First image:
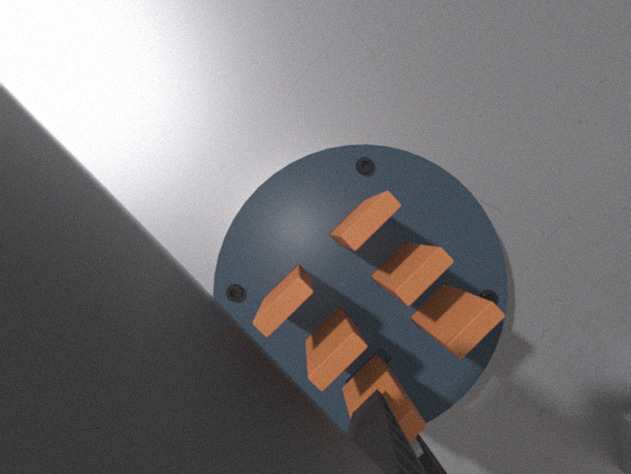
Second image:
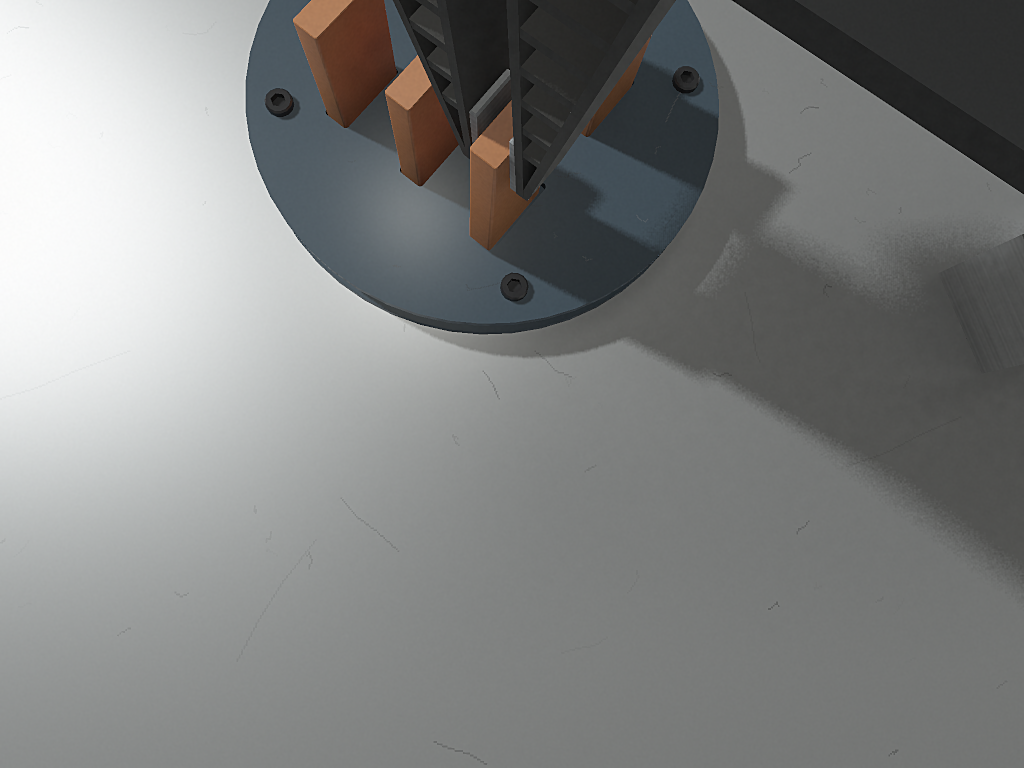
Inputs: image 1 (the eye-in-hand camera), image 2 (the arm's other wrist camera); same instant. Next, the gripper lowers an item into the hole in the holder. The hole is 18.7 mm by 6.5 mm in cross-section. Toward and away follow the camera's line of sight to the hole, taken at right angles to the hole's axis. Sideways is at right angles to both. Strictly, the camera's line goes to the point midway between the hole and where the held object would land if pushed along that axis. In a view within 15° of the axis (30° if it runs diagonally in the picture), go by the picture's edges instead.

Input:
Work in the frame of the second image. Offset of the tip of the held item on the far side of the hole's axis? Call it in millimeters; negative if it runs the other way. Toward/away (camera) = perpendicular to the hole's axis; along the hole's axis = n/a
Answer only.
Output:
-2.2

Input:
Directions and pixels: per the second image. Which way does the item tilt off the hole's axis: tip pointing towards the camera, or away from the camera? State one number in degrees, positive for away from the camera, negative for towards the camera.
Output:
0.0

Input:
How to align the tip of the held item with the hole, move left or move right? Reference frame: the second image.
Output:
Right

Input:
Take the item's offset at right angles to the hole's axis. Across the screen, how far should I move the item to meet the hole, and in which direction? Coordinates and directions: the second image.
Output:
1.2 mm to the right
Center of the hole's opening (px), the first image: (368, 370)
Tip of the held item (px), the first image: (364, 376)
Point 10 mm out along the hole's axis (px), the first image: (374, 382)
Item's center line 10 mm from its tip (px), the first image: (370, 389)
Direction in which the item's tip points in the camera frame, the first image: [-0.06, -0.04, 1.00]
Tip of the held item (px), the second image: (504, 213)
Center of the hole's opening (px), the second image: (510, 207)
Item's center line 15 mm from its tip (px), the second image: (508, 184)
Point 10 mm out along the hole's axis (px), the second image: (513, 188)
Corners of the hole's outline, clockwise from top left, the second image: (525, 168), (547, 186), (496, 247), (473, 229)
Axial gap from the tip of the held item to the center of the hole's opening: 1.3 mm
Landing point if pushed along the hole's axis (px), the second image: (504, 215)
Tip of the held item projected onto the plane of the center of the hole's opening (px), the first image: (363, 375)

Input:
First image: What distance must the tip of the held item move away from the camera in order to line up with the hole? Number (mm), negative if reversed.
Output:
-0.9

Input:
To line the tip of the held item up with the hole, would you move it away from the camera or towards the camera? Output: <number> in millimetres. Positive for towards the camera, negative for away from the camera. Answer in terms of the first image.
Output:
0.9
